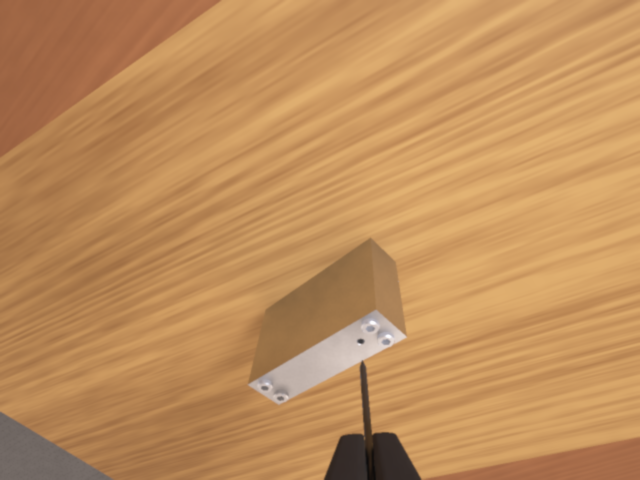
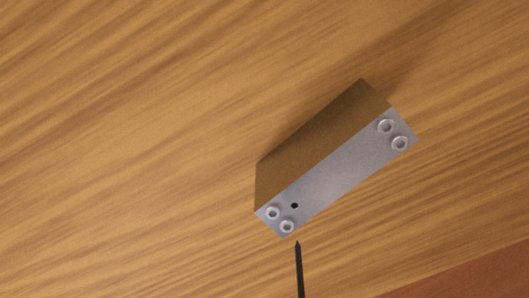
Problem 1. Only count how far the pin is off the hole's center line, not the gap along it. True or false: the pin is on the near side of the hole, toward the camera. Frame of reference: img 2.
False

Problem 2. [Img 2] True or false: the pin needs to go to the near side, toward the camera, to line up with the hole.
True

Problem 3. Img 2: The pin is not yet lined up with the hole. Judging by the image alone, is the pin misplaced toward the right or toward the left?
Toward the left

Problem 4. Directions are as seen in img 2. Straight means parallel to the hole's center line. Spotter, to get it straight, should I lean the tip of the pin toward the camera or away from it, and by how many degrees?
Away from the camera, 5°

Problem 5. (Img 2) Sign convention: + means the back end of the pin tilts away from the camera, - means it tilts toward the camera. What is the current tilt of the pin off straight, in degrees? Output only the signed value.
+5

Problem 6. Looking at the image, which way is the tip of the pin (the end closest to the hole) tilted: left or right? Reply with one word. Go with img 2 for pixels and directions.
right

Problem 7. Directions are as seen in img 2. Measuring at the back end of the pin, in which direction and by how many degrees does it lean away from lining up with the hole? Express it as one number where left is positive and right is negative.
+2°

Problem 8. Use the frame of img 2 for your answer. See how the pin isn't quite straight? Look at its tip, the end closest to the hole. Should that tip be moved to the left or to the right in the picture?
Left
